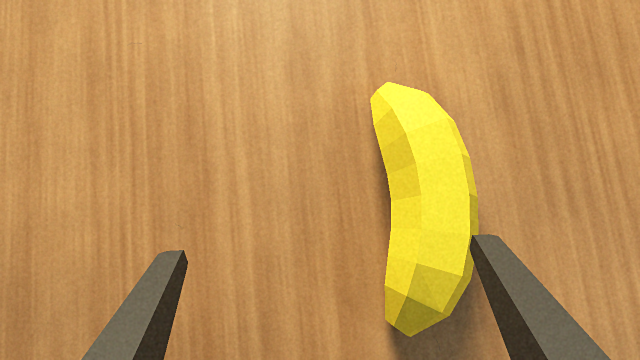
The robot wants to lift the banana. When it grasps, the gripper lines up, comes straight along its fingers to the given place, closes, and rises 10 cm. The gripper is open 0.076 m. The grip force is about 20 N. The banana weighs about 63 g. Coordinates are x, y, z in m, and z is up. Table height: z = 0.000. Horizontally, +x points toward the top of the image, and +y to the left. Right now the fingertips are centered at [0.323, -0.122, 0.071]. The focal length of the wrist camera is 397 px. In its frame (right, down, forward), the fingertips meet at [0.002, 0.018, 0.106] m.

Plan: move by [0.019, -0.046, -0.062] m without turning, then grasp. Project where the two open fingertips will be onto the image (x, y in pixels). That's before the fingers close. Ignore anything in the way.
[346, 206] and [524, 196]

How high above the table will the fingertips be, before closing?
0.009 m

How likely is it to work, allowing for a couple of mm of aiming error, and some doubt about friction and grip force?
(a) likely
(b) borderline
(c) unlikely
a

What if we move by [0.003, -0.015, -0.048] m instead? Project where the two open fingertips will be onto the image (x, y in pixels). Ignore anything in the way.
[267, 244] and [464, 234]

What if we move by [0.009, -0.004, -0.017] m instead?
[218, 226] and [460, 213]

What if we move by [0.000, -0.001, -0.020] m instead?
[212, 254] and [453, 242]

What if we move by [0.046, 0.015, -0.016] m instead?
[163, 113] and [396, 100]

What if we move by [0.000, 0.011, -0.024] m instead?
[179, 254] and [411, 242]

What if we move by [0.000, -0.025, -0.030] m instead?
[290, 254] and [513, 242]
